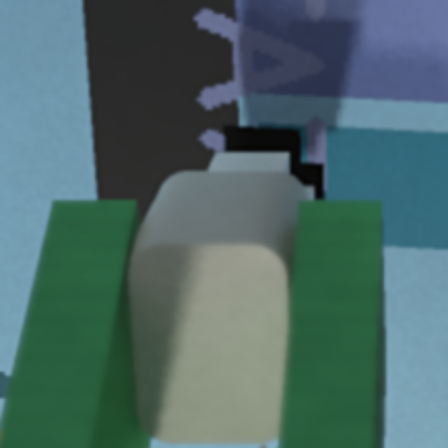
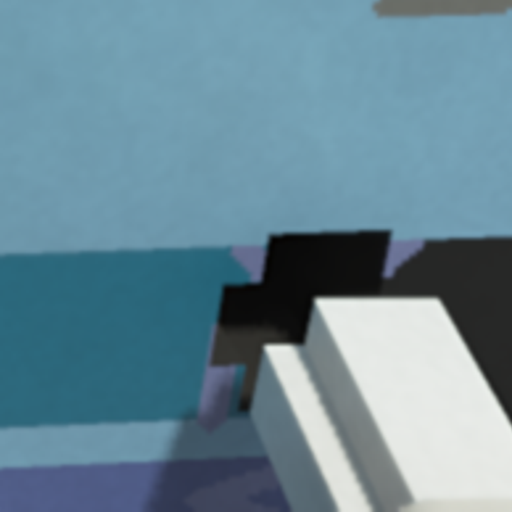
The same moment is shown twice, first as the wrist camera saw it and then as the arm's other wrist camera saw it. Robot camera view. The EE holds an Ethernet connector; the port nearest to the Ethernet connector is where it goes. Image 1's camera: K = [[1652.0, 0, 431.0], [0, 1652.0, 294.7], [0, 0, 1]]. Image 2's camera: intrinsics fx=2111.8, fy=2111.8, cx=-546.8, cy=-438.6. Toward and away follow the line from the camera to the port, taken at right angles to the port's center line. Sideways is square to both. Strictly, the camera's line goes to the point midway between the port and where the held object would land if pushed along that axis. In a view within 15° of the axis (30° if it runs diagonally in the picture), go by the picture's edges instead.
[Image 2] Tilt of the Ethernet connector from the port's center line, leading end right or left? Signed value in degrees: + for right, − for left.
7.5

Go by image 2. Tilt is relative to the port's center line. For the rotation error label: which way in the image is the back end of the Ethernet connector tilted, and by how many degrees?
Left, 7.5°
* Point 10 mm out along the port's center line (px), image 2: (402, 446)
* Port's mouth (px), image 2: (314, 321)
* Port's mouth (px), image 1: (263, 187)
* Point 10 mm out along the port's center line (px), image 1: (243, 231)
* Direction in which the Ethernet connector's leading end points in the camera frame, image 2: [0.00, -0.42, 0.91]
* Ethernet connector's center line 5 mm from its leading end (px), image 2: (392, 449)

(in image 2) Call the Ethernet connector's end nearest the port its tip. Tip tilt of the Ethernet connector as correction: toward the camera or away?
As correction, the tip should be tilted 2.0° away from the camera.
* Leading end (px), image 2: (355, 376)

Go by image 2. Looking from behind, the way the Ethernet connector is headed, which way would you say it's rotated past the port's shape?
Counterclockwise.
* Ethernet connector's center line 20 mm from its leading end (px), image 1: (230, 287)
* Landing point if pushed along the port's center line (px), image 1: (264, 191)
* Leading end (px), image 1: (255, 212)
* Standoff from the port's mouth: 5.0 mm
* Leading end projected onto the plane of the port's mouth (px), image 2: (313, 317)
